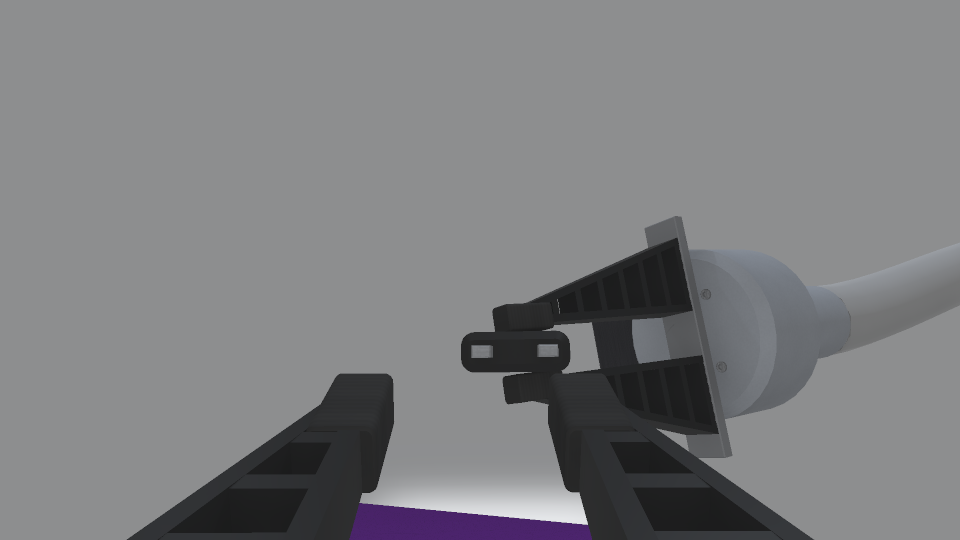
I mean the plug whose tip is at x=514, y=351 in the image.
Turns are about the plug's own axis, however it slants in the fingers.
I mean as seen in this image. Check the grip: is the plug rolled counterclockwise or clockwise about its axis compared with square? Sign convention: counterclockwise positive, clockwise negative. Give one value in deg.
-8
